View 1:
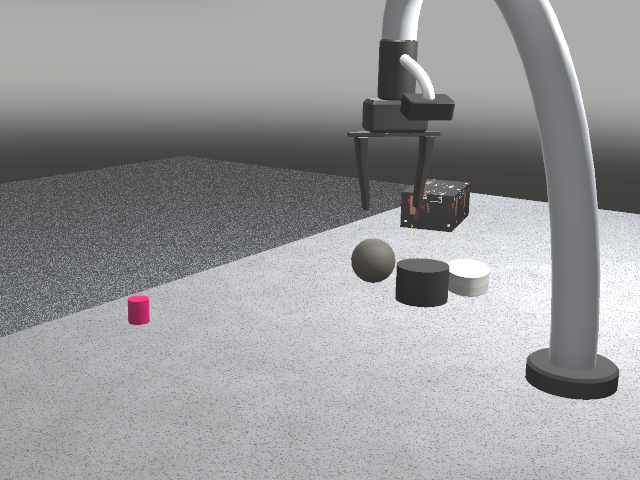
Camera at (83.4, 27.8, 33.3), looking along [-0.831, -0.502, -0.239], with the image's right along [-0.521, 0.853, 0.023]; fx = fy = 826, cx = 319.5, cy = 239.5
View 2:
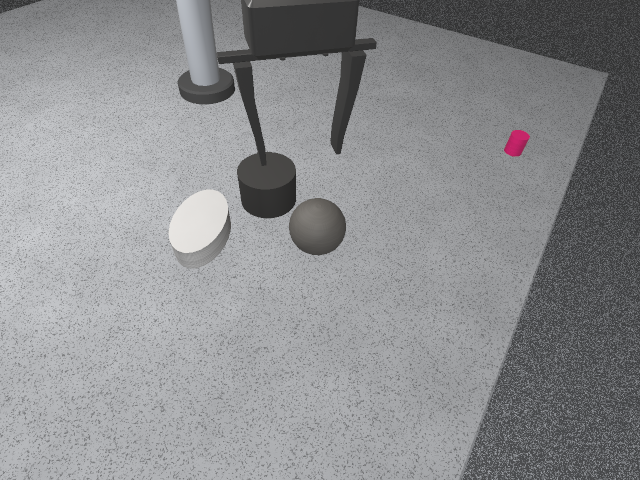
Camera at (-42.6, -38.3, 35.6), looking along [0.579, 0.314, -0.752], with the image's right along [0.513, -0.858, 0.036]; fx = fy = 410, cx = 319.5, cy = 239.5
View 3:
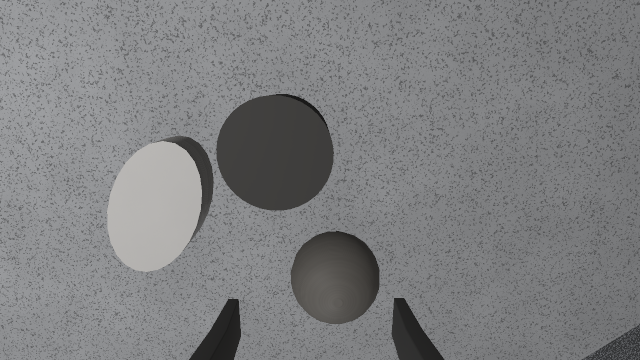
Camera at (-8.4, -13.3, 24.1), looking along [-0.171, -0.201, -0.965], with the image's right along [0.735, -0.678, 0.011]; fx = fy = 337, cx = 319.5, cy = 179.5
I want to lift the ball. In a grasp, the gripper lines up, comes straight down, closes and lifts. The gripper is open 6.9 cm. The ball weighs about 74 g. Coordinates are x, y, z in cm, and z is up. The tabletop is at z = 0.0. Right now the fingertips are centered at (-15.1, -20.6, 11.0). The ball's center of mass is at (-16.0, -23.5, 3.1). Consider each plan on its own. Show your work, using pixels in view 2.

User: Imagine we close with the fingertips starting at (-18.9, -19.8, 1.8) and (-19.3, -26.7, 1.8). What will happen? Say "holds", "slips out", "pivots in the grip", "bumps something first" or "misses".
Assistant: Open fingertips: (275, 238) and (327, 267)
Their height above the table: 1.8 cm
Way in: clear.
The fingers overlap it by 3.5 cm from their tips.
They meet a corner or a slope.
That's too steep for friction to hold.
Answer: slips out

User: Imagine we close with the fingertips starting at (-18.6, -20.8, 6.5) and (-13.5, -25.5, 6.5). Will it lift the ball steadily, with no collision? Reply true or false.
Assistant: Open fingertips: (282, 208) and (347, 196)
Their height above the table: 6.5 cm
Way in: clear.
Between the pads: nothing. They close 0.4 cm short of it.
Answer: false

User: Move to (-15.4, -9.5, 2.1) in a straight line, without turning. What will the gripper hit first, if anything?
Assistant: Path of the gripper's tip: (299, 153) to (222, 183)
Height above the table: 11.0 cm to 2.1 cm
After 10.3 cm, a finger hits the cylinder at (271, 176).
Answer: The cylinder

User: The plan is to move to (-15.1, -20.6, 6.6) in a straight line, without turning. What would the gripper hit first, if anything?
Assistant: Path of the gripper's tip: (299, 153) to (299, 188)
Height above the table: 11.0 cm to 6.6 cm
Nothing is in the way.
Answer: Nothing

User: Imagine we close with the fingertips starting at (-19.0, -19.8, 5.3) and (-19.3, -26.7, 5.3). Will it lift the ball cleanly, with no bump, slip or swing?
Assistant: Open fingertips: (273, 215) and (329, 244)
Their height above the table: 5.3 cm
Way in: clear.
Between the pads: nothing. They close 0.1 cm short of it.
Answer: No

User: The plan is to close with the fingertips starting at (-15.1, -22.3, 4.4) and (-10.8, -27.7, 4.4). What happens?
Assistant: Open fingertips: (313, 209) and (375, 204)
Their height above the table: 4.4 cm
Way in: a finger hits the ball at (314, 204).
Answer: A finger hits the ball on the way in.

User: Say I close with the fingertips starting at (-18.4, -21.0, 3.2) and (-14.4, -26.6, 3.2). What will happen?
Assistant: Open fingertips: (286, 230) and (349, 228)
Their height above the table: 3.2 cm
Way in: clear.
The fingers overlap it by 3.0 cm from their tips.
Width at the pads: 6.1 cm
Once gripped, the pads press on it head-on.
Weight: about 74 g
Center of mass: (317, 226), 0.5 cm horizontally from the middle of where it's gripped
The pads can hold that.
Answer: It's held firmly, and lifts cleanly.
